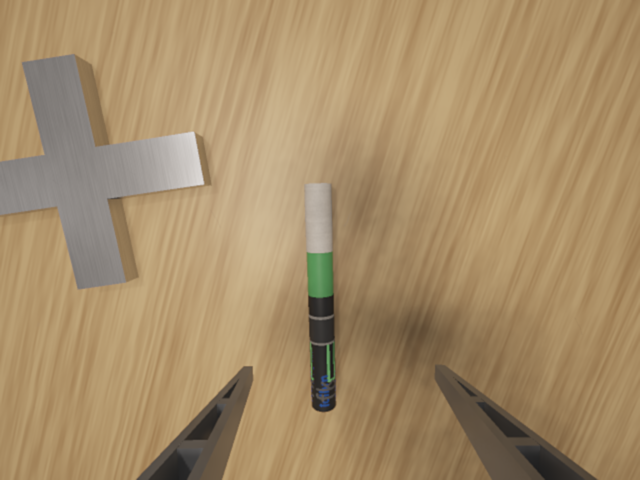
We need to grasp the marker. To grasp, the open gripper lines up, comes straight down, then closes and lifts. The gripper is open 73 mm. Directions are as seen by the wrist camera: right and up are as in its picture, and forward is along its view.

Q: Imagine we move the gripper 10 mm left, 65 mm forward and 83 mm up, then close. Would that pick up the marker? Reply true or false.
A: true

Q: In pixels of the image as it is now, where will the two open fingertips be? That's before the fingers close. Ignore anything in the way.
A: (259, 191) and (380, 190)
